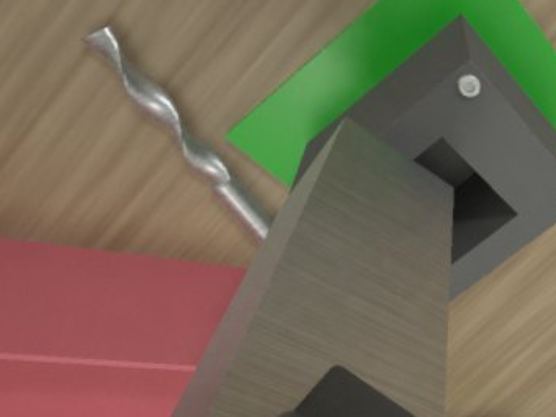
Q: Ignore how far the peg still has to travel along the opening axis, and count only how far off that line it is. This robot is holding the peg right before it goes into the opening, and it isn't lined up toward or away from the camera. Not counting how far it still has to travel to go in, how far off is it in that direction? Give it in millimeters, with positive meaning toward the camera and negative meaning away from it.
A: +12.3 mm

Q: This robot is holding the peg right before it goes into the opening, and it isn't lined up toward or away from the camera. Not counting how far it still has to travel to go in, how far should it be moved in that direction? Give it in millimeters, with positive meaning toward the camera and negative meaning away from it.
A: -12.3 mm

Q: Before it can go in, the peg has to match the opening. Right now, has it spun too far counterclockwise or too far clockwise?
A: counterclockwise

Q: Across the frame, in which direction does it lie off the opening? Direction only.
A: left

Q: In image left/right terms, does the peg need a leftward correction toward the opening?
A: No

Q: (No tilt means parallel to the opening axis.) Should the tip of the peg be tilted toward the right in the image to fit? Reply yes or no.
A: no

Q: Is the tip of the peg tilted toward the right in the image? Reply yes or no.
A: yes
